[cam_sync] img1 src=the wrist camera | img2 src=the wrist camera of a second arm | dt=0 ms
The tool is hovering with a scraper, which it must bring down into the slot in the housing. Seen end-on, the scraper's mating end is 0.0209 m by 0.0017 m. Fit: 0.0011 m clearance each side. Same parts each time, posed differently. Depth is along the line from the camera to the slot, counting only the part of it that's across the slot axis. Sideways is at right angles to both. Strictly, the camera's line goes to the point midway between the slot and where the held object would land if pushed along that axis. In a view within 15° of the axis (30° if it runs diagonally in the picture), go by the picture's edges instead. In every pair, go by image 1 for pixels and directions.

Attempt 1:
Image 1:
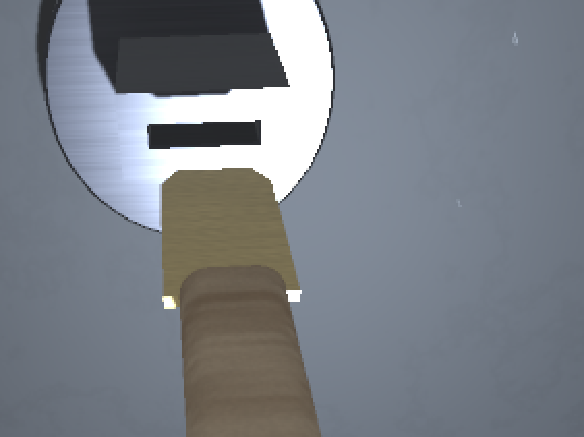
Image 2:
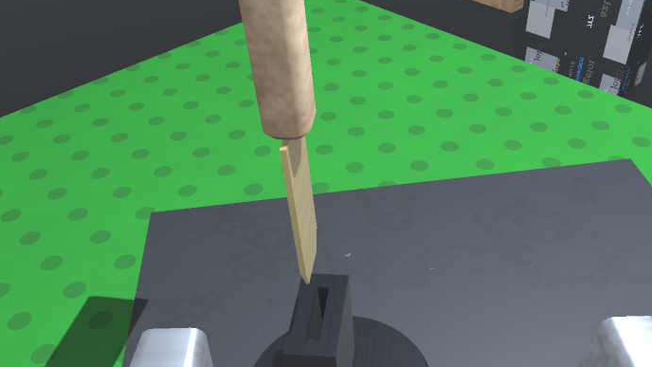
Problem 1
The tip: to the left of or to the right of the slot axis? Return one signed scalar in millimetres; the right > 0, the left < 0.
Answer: +0.9

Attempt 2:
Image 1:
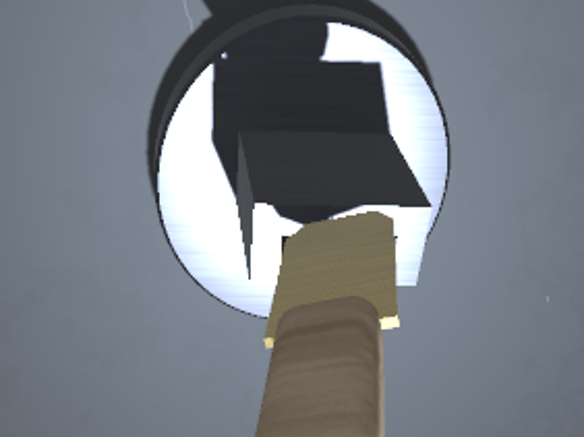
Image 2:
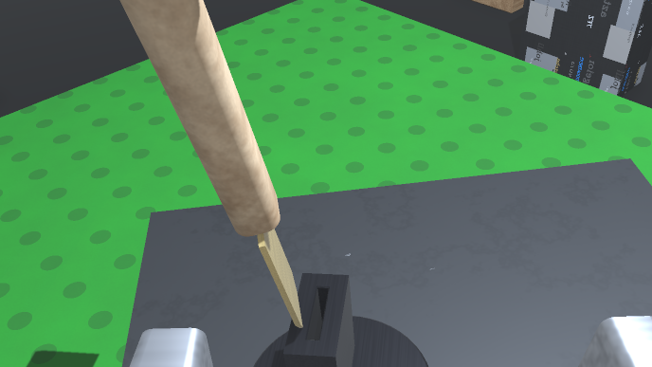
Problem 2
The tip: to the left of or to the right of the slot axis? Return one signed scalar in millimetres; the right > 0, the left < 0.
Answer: +2.2

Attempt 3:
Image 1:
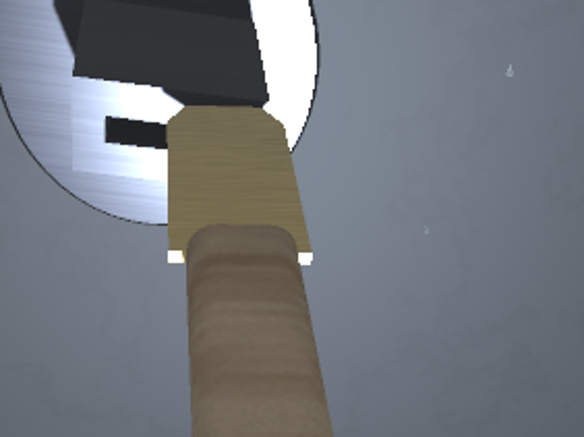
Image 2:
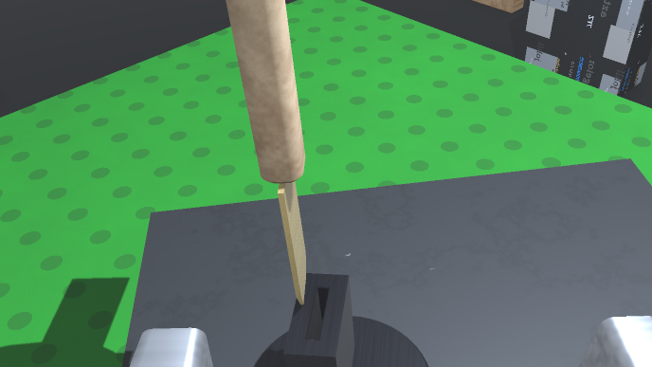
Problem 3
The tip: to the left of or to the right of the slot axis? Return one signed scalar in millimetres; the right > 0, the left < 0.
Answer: +10.5

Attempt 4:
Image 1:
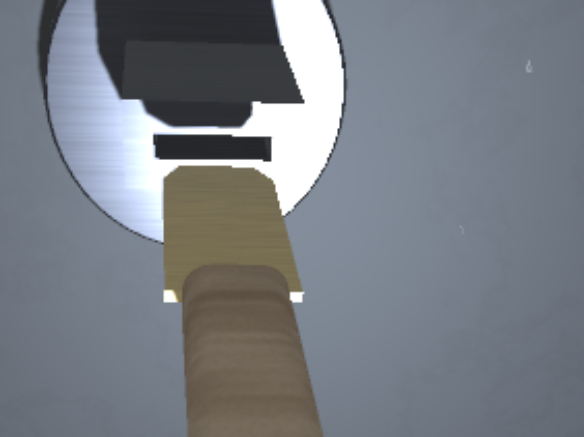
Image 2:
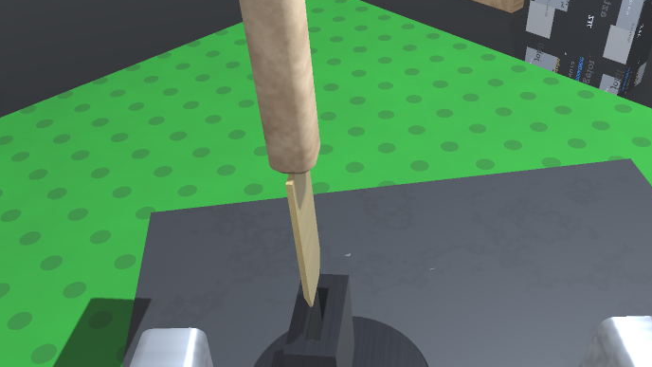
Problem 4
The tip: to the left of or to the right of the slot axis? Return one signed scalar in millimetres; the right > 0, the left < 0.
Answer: 0.0

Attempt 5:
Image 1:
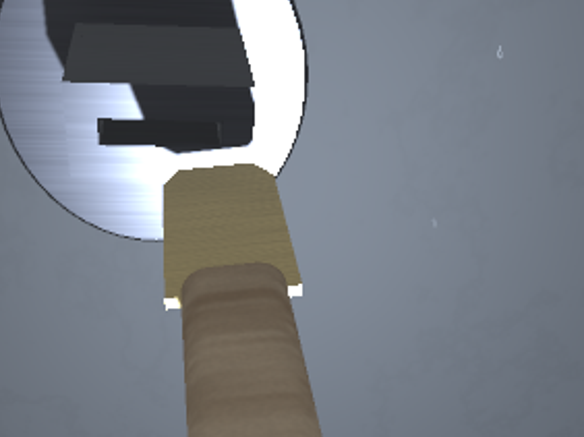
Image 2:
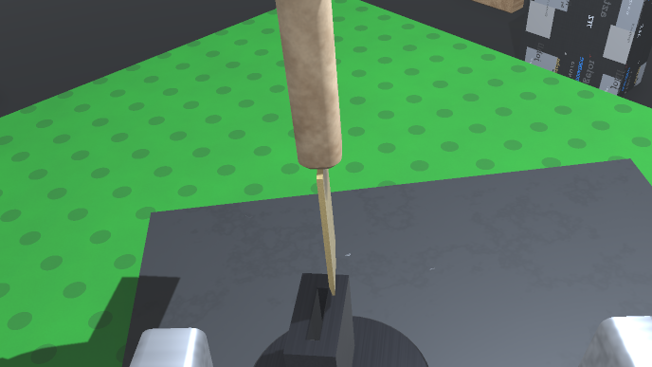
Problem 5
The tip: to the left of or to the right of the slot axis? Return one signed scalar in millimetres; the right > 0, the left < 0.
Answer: +10.1
